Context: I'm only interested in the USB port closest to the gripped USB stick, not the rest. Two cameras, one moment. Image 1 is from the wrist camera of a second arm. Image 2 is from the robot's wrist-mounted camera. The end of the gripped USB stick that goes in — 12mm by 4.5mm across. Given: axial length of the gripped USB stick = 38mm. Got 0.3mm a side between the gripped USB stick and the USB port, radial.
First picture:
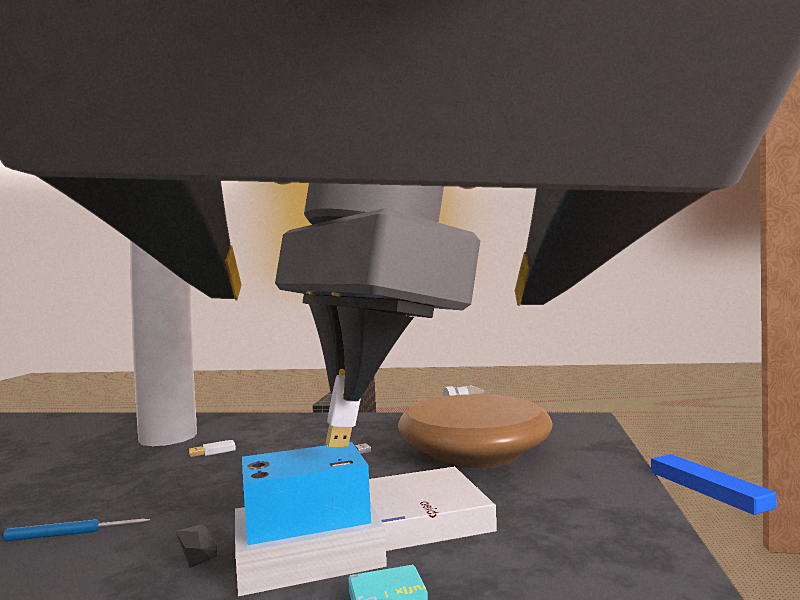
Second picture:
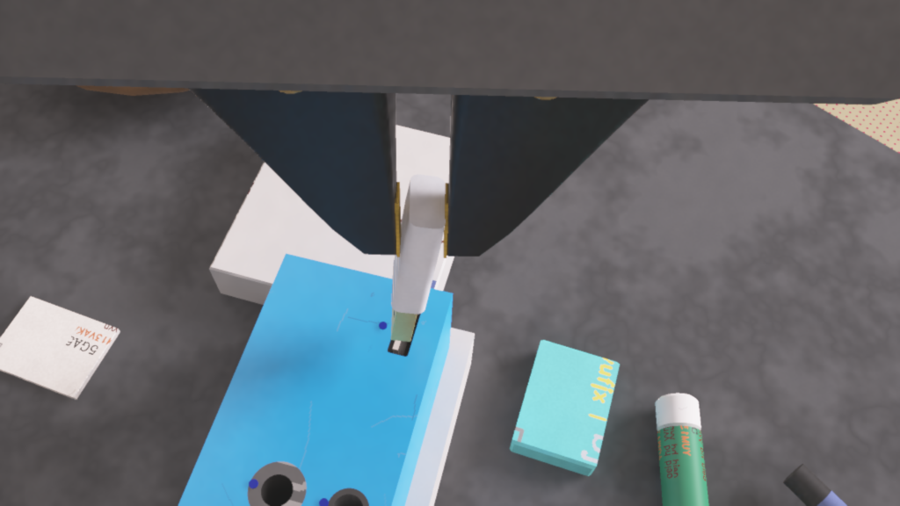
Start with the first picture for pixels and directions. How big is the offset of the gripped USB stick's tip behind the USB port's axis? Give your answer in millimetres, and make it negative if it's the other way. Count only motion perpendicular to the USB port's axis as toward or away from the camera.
0

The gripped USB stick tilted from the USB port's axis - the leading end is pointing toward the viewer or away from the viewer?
away

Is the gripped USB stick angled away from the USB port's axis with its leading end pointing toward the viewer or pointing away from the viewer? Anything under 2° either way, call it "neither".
away

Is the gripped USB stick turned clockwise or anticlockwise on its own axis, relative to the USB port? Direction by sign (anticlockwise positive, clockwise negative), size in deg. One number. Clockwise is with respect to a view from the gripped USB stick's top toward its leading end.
14
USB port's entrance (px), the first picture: [341, 463]
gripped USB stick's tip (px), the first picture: [336, 445]
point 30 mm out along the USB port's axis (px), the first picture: [338, 409]
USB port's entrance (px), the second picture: [404, 331]
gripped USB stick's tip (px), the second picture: [401, 320]
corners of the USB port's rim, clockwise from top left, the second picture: [401, 306], [421, 311], [407, 357], [386, 352]
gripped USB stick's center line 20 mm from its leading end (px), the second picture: [413, 263]
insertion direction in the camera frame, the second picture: [-0.03, 0.51, 0.86]
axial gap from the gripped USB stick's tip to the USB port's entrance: 10 mm
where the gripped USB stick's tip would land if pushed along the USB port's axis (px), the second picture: [402, 338]
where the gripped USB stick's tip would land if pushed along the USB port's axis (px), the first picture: [337, 463]

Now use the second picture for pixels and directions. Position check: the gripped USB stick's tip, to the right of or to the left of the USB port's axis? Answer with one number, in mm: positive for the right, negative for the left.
-1

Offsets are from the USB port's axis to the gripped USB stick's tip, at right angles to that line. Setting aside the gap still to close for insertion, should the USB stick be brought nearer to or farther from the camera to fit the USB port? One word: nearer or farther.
farther

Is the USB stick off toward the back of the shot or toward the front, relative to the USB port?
Toward the front

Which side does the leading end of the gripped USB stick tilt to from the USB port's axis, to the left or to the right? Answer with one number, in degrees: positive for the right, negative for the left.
-10

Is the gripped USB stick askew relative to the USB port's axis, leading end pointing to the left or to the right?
left
